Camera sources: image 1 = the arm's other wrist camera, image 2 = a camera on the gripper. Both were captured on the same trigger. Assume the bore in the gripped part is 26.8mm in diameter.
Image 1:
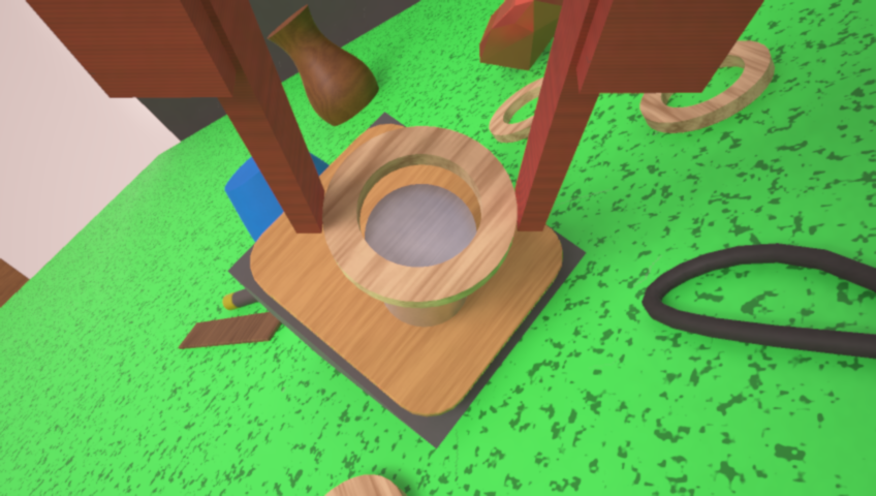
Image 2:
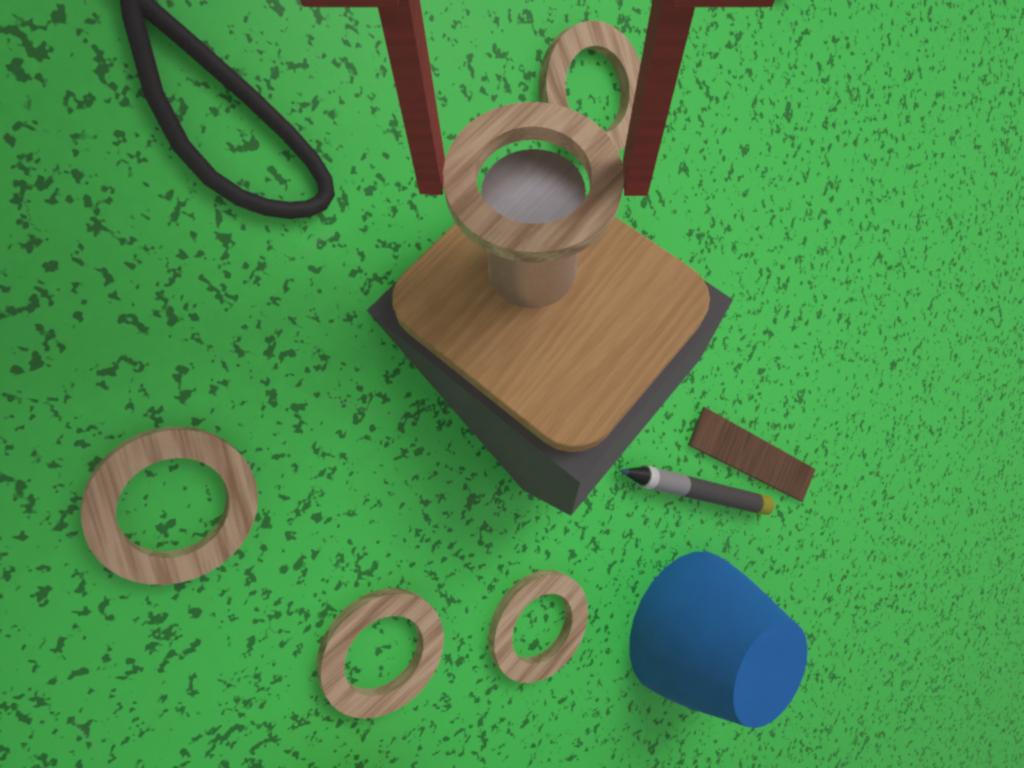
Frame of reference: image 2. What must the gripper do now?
Move the gripped part 2 mm to the far side. Then slide it straight on.
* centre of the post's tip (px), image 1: (420, 233)
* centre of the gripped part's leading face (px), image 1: (420, 217)
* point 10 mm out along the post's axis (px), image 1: (419, 215)
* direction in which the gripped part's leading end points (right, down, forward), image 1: [0.03, 0.38, 0.92]
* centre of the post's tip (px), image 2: (533, 190)
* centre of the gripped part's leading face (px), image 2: (532, 186)
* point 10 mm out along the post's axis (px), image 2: (533, 163)
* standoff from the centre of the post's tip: 4 mm
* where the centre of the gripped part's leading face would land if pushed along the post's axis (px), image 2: (532, 197)
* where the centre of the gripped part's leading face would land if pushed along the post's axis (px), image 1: (421, 225)
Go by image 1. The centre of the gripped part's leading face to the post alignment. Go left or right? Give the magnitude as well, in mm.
0 mm
